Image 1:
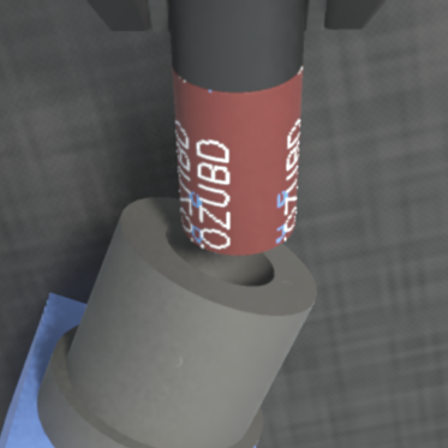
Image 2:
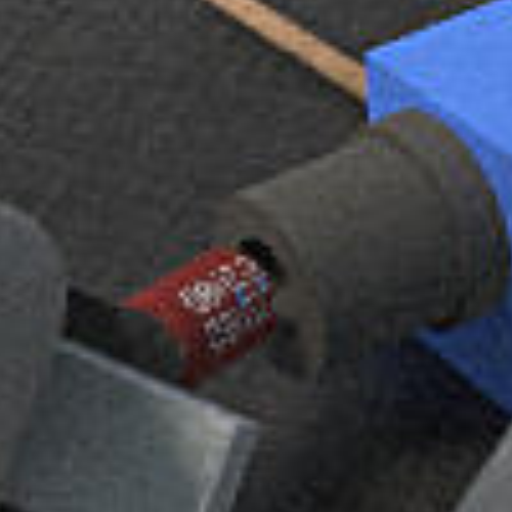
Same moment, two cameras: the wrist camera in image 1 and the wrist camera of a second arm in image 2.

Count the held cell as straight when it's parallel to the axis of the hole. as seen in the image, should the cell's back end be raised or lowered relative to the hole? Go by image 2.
it should be raised.
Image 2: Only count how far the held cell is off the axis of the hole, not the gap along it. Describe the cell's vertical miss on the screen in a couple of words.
Too far up
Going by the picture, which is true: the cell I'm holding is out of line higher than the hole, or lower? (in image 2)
higher
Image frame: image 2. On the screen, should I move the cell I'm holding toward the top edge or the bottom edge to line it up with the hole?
bottom
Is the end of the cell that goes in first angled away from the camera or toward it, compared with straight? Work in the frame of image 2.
away
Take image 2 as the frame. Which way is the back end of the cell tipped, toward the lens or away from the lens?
Toward the lens
